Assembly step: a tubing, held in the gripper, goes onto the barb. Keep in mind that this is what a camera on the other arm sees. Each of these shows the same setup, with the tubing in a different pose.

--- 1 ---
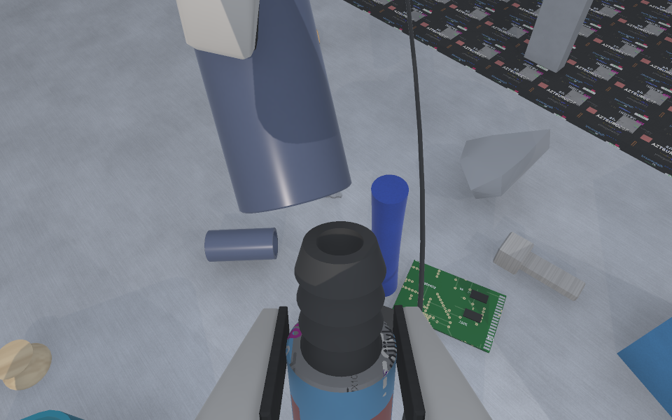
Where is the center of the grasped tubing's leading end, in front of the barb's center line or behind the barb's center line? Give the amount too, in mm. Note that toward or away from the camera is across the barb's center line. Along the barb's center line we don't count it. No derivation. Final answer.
Behind, 8.8 mm
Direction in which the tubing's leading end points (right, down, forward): [0.23, 0.96, 0.17]
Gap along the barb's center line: 4.4 mm

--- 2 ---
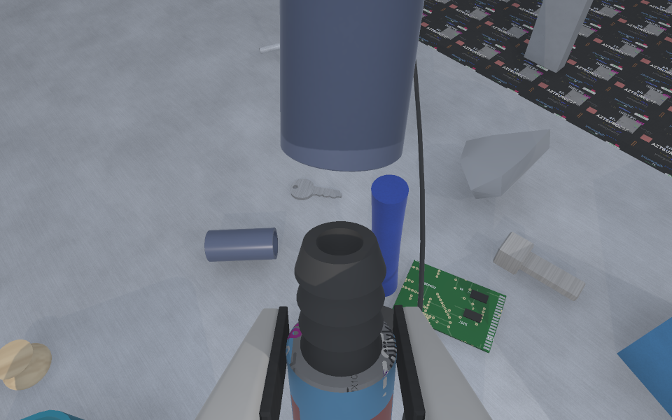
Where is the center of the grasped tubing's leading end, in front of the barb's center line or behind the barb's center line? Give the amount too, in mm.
Behind, 8.8 mm
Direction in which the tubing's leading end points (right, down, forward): [-0.06, 0.87, 0.49]
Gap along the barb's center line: 14.3 mm

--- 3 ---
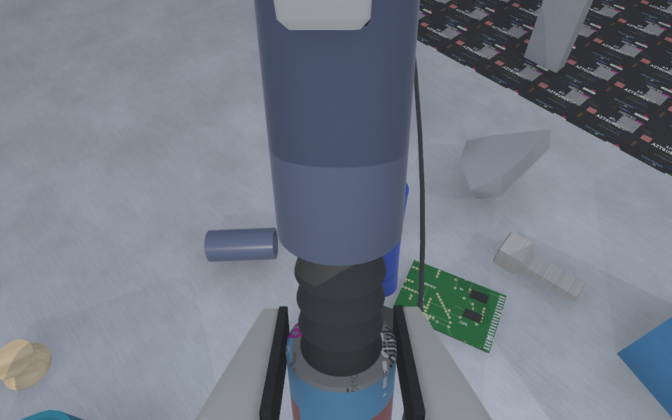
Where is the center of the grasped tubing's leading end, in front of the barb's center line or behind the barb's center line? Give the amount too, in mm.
0.0 mm
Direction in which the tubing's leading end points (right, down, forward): [0.02, 0.86, 0.51]
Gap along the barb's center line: 2.7 mm

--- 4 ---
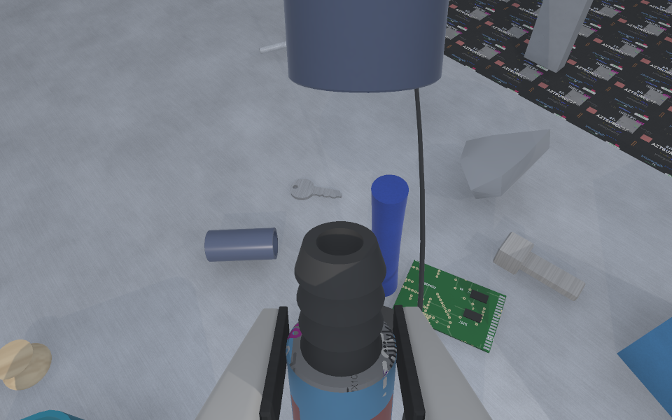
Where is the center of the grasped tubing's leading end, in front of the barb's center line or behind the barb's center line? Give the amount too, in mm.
In front, 0.1 mm
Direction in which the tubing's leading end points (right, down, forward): [0.01, 0.88, 0.47]
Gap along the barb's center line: 29.0 mm

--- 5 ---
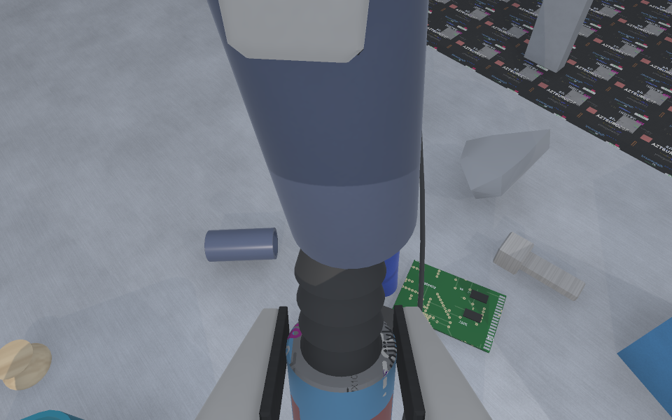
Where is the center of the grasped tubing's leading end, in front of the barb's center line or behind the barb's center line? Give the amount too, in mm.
In front, 0.4 mm
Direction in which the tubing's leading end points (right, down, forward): [0.12, 0.59, 0.80]
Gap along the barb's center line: 6.0 mm

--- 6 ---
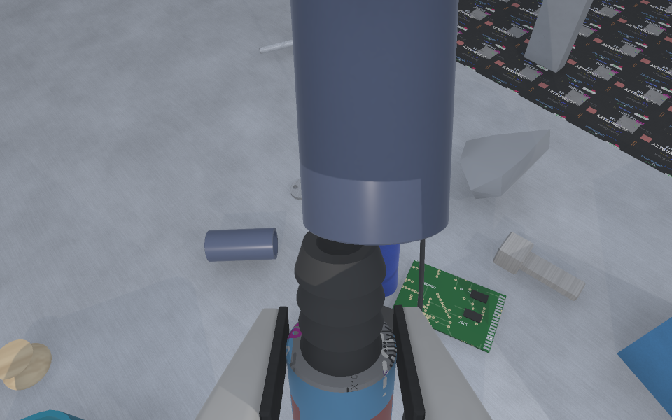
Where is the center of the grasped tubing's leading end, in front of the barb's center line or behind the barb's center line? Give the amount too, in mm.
In front, 7.7 mm
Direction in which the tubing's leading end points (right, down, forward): [0.03, 0.96, 0.29]
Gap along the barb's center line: 9.5 mm

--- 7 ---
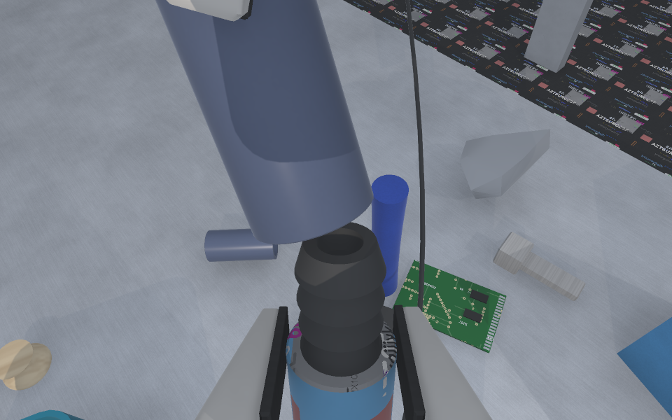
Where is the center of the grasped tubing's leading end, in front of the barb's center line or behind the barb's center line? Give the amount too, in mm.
Behind, 0.8 mm
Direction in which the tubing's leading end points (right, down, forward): [0.29, 0.89, 0.36]
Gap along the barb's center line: 5.6 mm

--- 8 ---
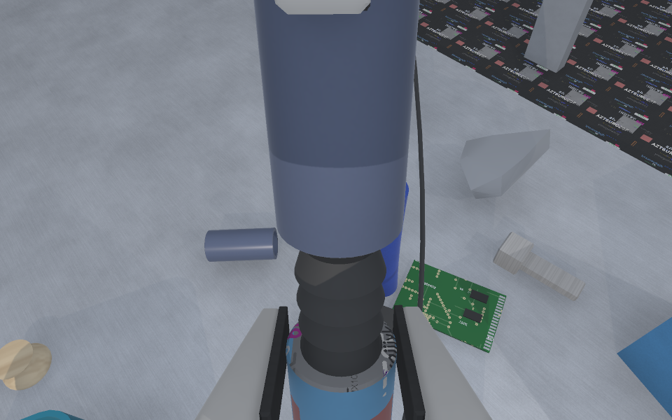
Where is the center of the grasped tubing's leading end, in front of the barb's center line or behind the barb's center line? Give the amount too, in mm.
0.0 mm
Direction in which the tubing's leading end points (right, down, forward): [0.02, 0.86, 0.51]
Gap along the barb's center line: 4.2 mm
